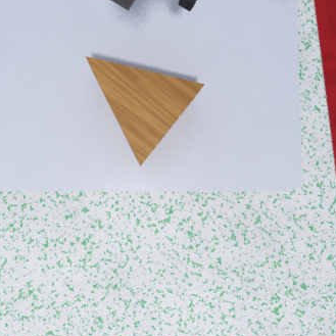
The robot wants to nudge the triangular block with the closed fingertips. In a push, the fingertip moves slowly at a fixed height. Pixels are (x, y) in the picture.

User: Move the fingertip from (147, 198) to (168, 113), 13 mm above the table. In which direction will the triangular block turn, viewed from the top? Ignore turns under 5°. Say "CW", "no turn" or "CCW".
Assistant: CCW

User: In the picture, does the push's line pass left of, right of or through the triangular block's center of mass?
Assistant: Right of it

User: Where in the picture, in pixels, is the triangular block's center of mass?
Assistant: (143, 107)

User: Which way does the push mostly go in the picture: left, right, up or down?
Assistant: up
